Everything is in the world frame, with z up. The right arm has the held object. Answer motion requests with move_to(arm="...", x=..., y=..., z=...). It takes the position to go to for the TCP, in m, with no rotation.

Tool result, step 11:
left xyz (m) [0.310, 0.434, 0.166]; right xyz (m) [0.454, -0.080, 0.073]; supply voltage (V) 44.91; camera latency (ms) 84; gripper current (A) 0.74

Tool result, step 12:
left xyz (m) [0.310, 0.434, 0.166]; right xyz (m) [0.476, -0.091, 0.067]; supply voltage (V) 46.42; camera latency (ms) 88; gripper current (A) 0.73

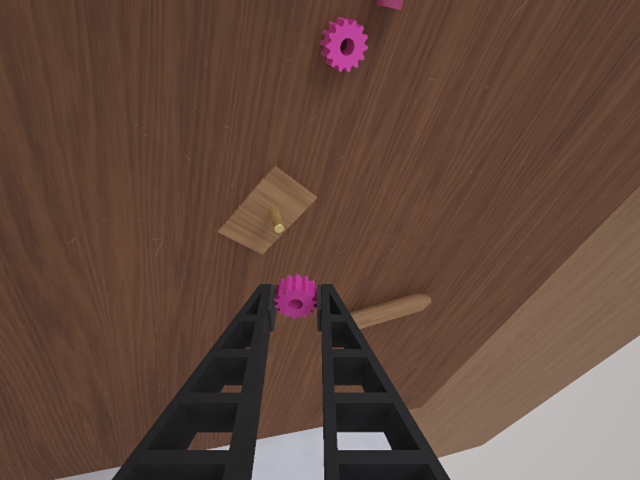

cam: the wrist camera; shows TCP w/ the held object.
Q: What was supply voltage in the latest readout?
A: 46.42 V
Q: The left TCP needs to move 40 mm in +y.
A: move_to(arm="left", x=0.310, y=0.474, z=0.166)
